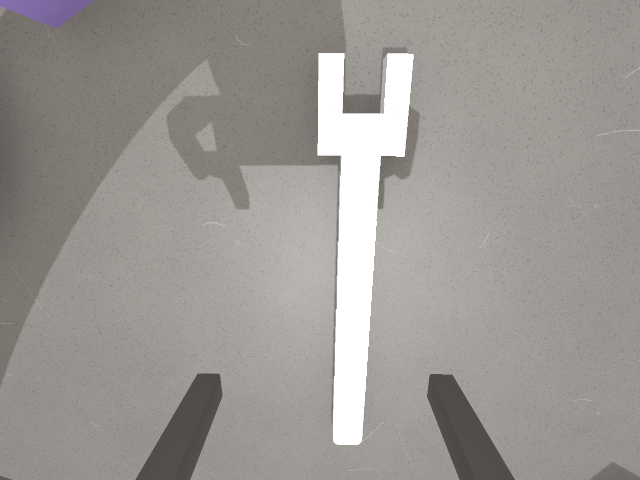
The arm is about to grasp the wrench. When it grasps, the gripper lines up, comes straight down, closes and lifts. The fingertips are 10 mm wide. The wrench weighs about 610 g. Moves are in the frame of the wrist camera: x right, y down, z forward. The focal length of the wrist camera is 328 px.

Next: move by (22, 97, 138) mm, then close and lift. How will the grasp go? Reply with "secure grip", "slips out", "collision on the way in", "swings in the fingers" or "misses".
swings in the fingers

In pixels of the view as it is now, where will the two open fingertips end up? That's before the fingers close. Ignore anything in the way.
(305, 432) and (396, 432)

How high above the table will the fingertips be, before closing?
6 mm

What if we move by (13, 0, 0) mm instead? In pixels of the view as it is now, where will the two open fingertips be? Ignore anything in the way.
(260, 385) and (467, 386)

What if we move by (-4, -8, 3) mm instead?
(212, 357) and (413, 358)

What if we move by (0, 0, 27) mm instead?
(240, 356) and (406, 357)
